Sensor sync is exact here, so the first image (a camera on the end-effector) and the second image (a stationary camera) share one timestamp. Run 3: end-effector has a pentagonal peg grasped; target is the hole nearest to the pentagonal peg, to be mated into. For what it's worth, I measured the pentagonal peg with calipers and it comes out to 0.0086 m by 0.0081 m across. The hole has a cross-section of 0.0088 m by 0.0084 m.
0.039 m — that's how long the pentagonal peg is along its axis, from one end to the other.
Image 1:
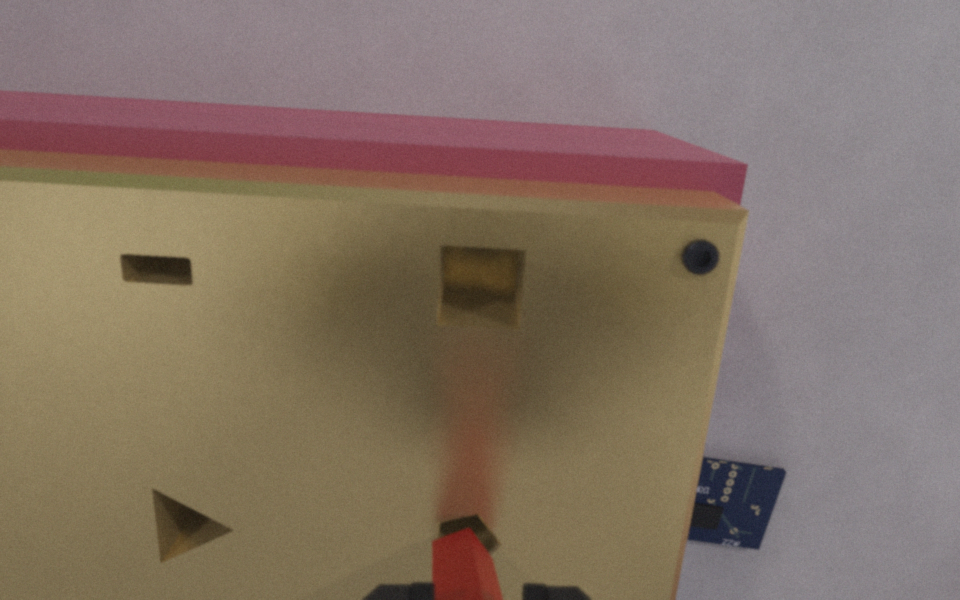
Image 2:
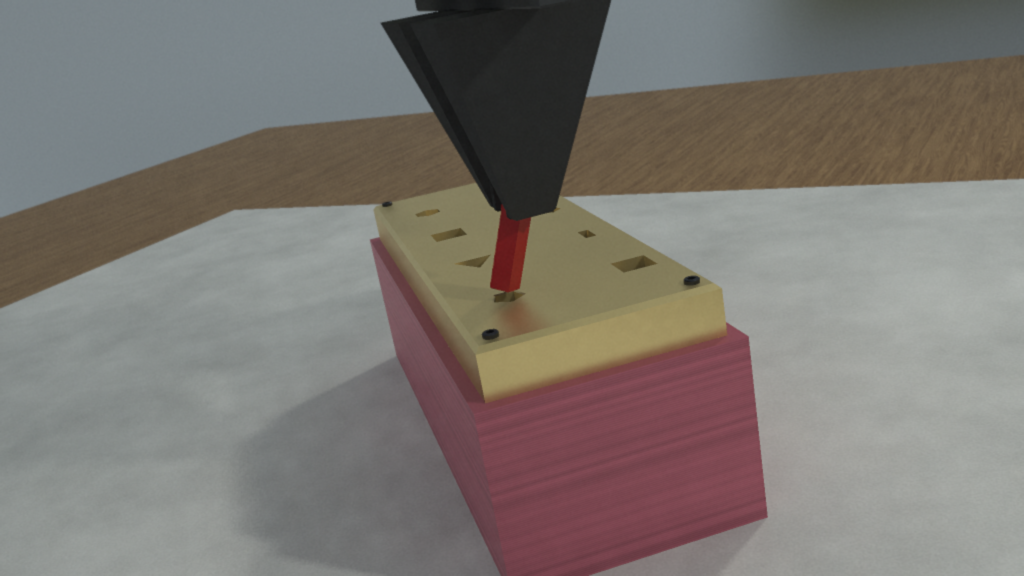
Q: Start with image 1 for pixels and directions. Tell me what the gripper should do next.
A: Tilt the pentagonal peg's rear end 4 degrees to the left and 18 degrees away from the viewer, pivoting on its tip. Roll it 3 degrees clockwise, as seen from its rear end. Shift the pentagonal peg 0.7 mm to the right and 0.6 mm toward the viewer. Then push it straight in.
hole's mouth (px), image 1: (465, 542)
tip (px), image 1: (459, 558)
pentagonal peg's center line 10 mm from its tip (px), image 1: (463, 591)
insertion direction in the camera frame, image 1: [0.01, -0.32, 0.95]
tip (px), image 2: (503, 287)
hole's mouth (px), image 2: (507, 296)
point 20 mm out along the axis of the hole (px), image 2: (494, 226)
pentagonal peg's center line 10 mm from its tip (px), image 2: (508, 252)
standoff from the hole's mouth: 2.6 mm
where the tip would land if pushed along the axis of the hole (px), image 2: (504, 296)
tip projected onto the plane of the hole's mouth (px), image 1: (459, 545)
